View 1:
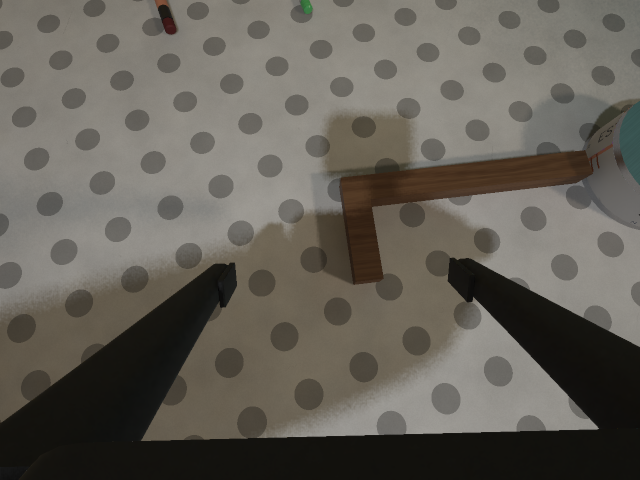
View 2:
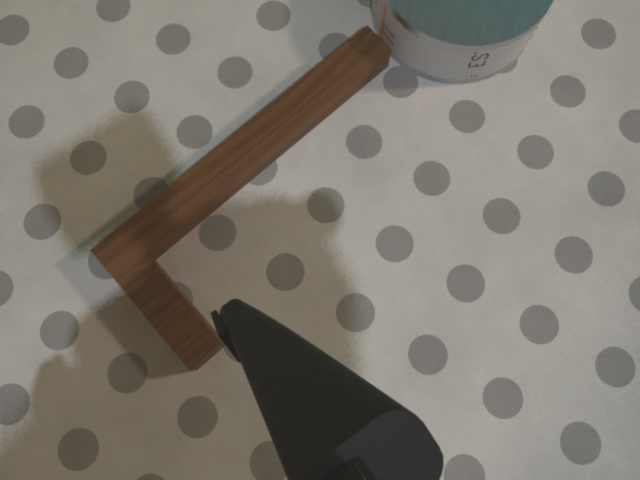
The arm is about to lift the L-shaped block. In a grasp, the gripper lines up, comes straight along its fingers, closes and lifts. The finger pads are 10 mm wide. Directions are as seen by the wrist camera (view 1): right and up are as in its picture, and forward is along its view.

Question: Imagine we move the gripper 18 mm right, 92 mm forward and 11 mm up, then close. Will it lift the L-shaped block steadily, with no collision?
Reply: Yes.
